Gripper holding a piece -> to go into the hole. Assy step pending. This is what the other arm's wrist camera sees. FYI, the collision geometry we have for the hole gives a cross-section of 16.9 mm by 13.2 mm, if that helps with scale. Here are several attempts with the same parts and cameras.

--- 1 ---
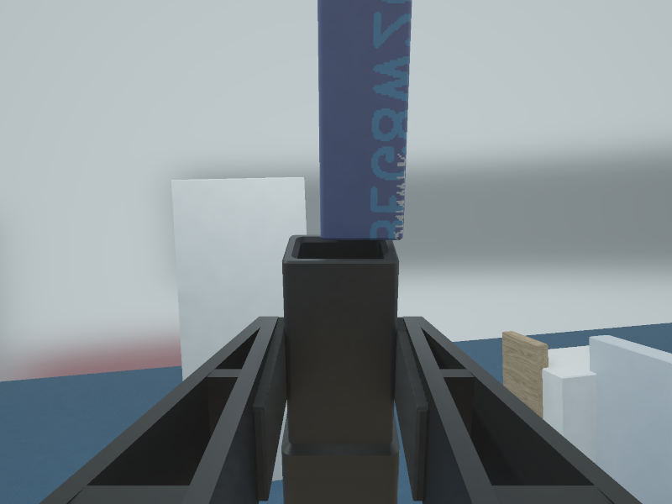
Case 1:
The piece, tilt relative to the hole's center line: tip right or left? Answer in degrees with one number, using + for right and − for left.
0
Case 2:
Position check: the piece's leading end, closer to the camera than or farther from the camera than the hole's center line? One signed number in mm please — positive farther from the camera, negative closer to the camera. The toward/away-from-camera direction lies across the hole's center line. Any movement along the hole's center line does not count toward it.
3.5
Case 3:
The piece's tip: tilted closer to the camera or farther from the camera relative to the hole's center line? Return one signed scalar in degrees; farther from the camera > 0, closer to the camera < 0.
0
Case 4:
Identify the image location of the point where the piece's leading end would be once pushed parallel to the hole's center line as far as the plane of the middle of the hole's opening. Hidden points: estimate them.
[360, 242]

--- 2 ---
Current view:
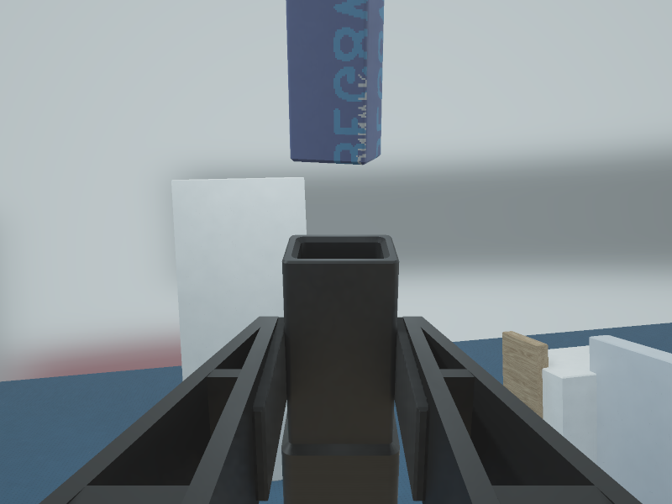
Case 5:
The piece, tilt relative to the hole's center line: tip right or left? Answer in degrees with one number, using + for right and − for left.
0
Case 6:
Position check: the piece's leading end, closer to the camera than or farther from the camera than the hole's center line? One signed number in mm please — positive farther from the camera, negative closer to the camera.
10.3
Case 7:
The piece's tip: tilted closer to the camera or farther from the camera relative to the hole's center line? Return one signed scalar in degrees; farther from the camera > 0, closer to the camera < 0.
0
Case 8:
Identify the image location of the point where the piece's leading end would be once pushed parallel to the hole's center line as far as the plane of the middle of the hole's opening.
[336, 232]

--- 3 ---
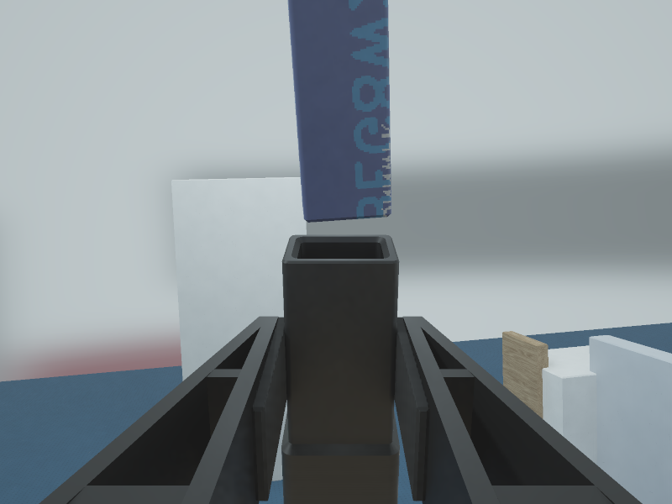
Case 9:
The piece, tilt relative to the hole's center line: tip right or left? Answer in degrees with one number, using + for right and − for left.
3
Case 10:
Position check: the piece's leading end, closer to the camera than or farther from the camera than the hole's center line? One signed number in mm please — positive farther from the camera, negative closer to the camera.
-1.4
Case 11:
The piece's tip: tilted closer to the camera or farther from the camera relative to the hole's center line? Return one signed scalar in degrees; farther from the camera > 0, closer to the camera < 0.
2
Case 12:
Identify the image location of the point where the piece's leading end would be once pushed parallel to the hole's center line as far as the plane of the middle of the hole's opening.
[345, 249]

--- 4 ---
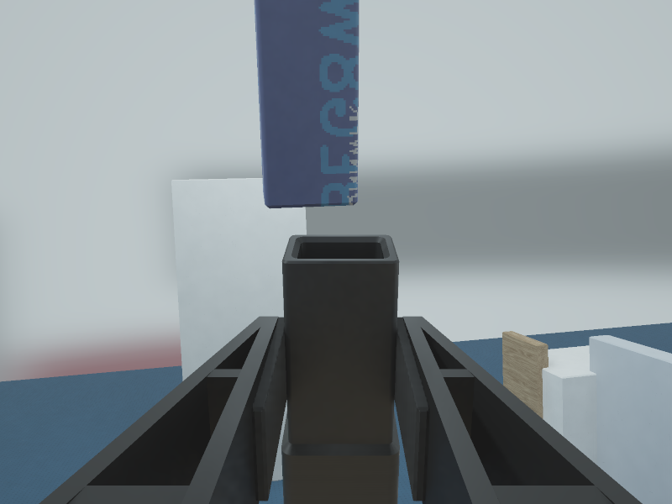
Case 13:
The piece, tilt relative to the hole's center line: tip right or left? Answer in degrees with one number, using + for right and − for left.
0
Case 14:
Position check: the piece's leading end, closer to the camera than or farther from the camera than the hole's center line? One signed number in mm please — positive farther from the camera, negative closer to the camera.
-6.0
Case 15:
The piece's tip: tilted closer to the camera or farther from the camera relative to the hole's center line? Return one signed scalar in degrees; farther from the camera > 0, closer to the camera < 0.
0
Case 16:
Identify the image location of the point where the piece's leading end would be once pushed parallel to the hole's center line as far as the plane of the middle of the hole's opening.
[309, 256]

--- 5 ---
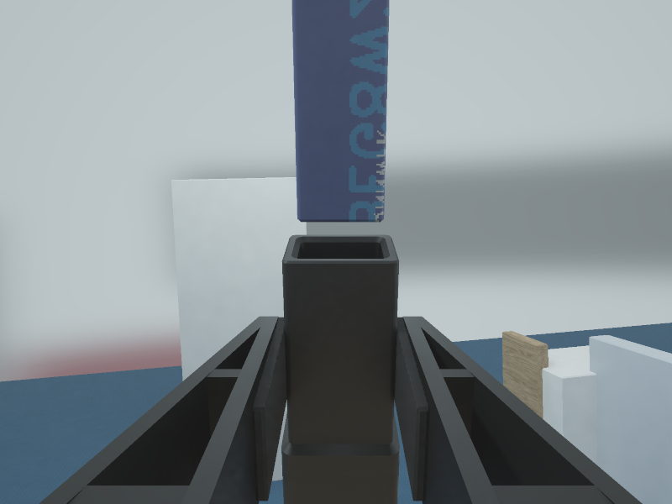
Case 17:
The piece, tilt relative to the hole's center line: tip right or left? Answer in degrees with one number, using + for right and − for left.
0
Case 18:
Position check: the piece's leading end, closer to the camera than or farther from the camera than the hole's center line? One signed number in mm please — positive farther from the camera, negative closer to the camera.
0.0
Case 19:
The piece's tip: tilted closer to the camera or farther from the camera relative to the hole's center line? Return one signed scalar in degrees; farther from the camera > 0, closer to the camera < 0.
0
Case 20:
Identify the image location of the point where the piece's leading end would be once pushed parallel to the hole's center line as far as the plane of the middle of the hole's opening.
[340, 246]

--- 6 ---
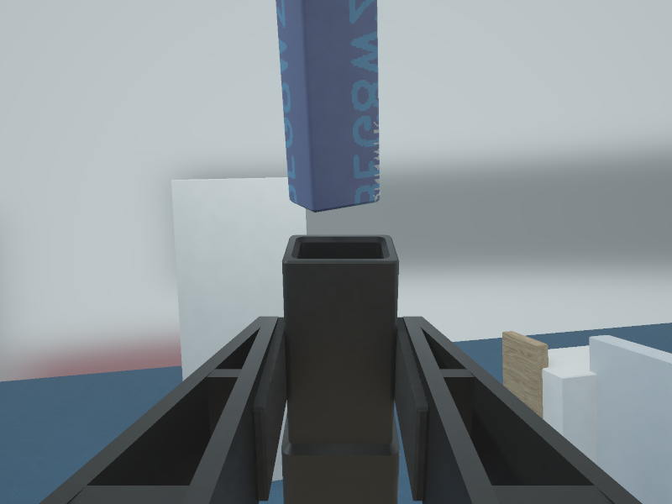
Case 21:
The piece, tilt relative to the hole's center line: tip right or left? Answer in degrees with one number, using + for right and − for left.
2
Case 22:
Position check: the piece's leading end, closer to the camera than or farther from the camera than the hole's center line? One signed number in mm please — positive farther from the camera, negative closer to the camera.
11.3
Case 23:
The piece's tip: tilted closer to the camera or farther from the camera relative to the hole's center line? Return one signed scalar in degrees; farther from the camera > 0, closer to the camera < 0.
1
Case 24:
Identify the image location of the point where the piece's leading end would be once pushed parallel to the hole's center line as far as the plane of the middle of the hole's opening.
[334, 231]
